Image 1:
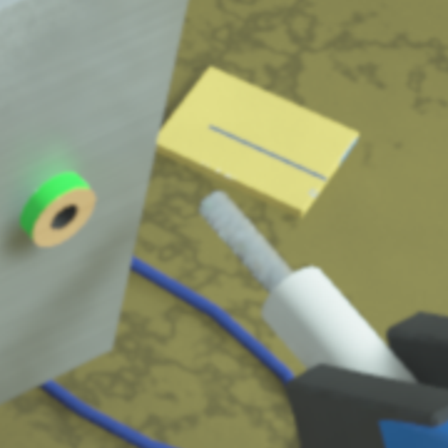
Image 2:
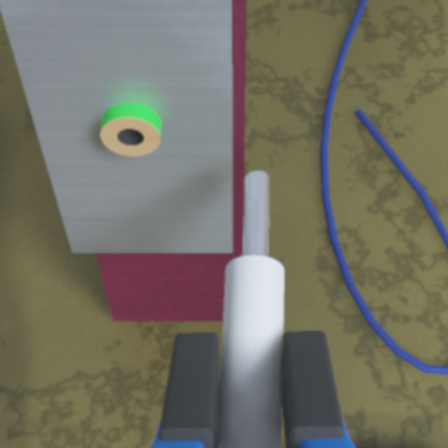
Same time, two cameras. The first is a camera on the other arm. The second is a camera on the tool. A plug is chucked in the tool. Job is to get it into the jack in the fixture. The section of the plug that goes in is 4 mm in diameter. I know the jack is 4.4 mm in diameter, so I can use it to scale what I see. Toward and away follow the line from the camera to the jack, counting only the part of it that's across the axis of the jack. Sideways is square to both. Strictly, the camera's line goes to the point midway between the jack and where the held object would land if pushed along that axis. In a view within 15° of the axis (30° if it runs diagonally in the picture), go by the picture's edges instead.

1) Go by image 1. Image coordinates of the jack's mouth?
[64, 217]

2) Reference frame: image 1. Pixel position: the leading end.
[209, 200]

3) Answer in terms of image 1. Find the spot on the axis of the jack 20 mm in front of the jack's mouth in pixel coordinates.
[158, 321]

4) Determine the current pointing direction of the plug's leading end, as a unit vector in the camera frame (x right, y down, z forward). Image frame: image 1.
[-0.49, -0.74, 0.47]

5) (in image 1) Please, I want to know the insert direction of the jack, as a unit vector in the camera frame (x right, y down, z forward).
[-0.52, -0.72, 0.46]

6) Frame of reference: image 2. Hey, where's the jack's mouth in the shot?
[130, 137]

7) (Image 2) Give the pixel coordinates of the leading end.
[257, 175]

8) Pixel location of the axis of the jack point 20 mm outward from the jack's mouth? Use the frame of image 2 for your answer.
[124, 241]

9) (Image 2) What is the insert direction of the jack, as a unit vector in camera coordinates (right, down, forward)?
[-0.02, -0.89, 0.45]

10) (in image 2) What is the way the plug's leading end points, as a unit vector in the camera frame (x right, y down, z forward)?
[0.02, -0.90, 0.44]

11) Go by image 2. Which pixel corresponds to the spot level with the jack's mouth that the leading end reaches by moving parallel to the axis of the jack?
[257, 153]

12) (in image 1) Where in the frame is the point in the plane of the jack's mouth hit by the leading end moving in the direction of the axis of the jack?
[188, 177]

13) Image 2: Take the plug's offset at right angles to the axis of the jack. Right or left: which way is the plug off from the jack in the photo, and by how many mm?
Right, 20.7 mm

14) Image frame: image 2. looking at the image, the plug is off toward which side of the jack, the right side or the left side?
the right side

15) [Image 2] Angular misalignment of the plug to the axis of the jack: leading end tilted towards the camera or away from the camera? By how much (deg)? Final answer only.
Towards, 0.8°

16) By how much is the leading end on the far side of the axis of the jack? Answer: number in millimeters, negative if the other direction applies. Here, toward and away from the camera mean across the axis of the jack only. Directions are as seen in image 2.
2.9

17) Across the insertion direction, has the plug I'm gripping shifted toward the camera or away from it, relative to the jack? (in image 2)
It has shifted away from the camera.

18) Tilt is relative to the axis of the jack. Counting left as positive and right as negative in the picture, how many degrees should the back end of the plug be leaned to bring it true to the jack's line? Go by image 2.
-2.4°

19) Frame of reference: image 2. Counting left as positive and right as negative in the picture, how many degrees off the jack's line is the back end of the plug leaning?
2.4°
